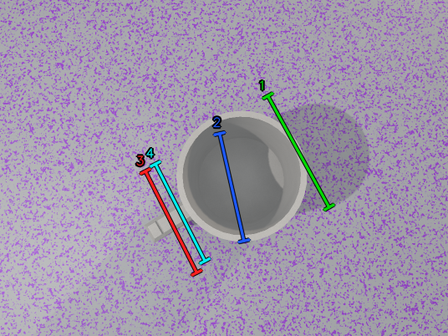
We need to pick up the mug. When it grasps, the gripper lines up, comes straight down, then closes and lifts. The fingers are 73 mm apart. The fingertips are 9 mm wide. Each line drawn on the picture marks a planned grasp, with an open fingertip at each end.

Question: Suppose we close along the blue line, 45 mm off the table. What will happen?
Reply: A finger hits the mug on the way in.
